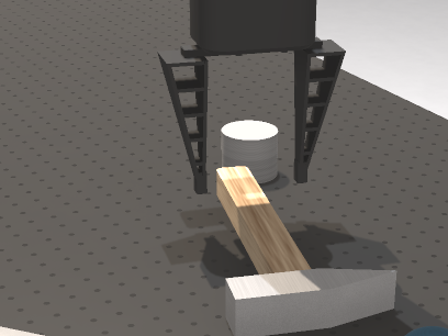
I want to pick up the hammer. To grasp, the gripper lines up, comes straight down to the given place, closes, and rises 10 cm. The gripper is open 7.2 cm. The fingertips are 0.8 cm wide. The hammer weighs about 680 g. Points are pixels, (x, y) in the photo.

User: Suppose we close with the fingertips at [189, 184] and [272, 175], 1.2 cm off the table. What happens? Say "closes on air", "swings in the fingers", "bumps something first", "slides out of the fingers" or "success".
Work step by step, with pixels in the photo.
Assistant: Way in: clear.
The fingers overlap it by 1.0 cm from their tips.
Width at the pads: 2.6 cm
Once gripped, the pads press on it head-on.
Weight: about 680 g
Center of mass: [293, 292], 20.4 cm horizontally from the middle of where it's gripped
That's more twist than the pads can resist.
Answer: swings in the fingers
